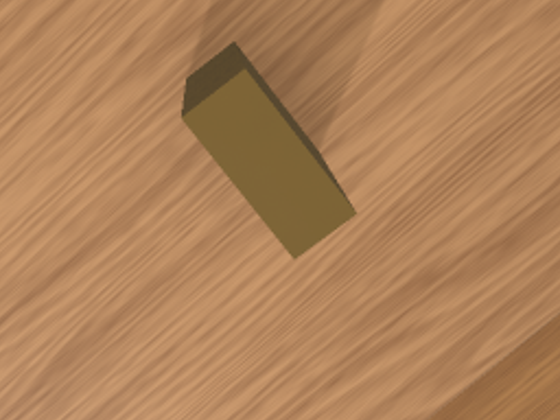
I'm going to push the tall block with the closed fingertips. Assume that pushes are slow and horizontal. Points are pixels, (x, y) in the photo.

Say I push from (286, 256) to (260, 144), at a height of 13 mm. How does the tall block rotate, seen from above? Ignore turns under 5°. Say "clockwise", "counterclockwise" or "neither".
neither
